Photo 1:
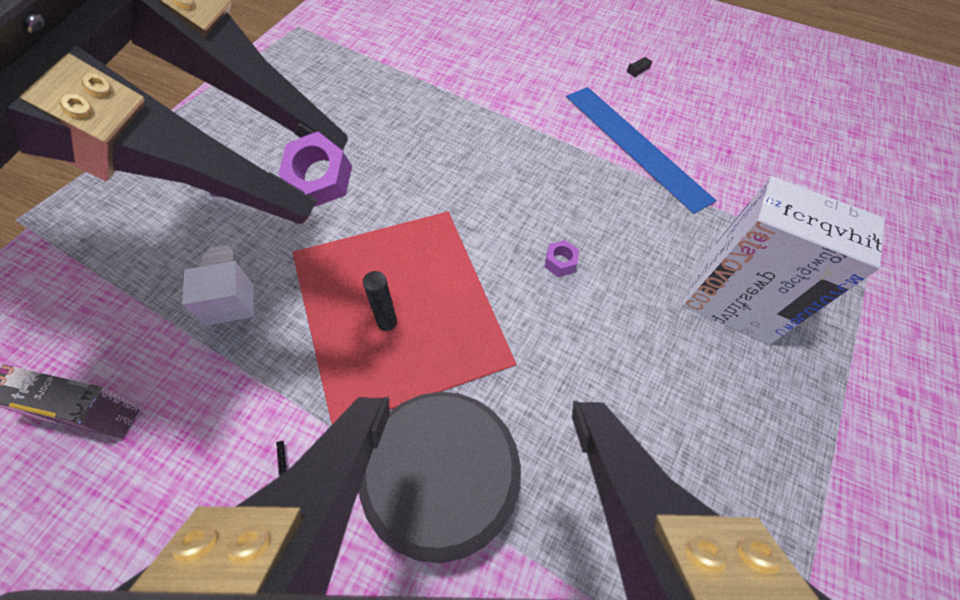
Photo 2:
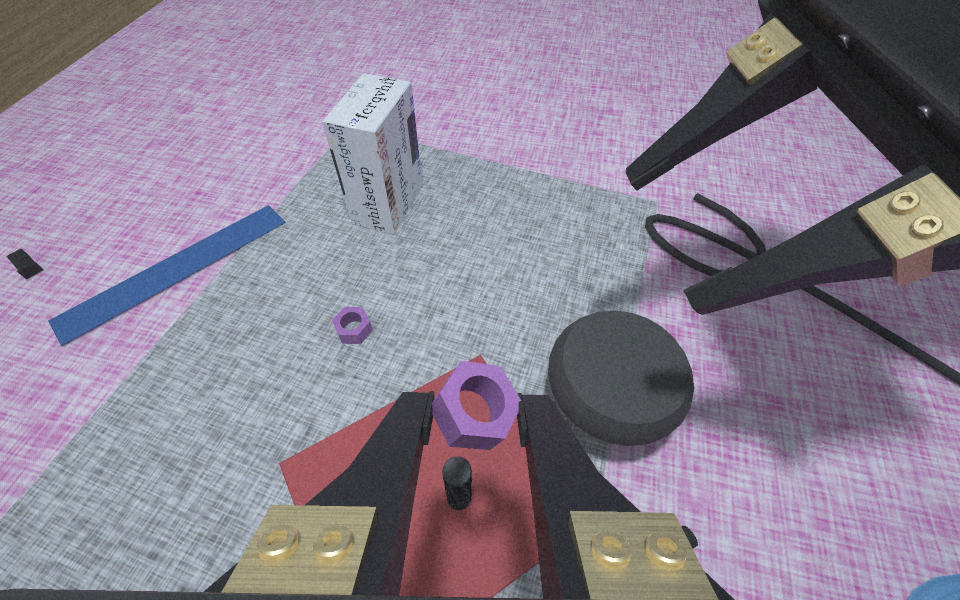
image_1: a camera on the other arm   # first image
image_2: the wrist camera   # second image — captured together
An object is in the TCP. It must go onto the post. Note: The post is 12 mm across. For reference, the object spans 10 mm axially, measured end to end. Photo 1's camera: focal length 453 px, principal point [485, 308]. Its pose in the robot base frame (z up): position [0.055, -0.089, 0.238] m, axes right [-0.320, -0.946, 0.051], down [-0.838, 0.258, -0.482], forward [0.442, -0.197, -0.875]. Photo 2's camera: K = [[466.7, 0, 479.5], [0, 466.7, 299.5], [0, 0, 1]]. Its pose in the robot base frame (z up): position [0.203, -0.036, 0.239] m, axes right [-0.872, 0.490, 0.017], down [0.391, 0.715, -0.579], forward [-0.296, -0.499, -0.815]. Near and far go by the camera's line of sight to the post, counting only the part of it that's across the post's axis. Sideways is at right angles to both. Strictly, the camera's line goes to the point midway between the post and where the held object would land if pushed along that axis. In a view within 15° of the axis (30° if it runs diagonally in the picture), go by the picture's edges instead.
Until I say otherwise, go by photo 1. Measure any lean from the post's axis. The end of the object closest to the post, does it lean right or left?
It leans right.
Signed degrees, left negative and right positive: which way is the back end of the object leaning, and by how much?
-11°
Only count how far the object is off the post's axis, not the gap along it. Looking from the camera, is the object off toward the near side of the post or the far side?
Near side
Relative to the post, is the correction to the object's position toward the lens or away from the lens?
Away from the lens
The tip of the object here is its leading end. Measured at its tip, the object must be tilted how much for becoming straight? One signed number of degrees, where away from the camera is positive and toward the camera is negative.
-17°
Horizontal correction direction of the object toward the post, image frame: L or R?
R
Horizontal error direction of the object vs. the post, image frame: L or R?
L
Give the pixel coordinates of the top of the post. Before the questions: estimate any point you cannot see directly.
[374, 280]
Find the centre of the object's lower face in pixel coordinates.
[322, 177]
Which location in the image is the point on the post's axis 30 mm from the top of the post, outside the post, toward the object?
[362, 242]
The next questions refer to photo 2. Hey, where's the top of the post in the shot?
[457, 470]
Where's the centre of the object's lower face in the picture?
[468, 412]
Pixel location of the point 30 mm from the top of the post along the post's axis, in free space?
[455, 446]
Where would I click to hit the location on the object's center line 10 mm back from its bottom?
[482, 398]
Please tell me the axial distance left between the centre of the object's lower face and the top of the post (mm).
72.2
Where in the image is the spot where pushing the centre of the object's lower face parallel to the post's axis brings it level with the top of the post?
[469, 482]
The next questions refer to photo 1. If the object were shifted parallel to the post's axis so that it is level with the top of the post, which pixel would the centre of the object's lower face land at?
[361, 286]
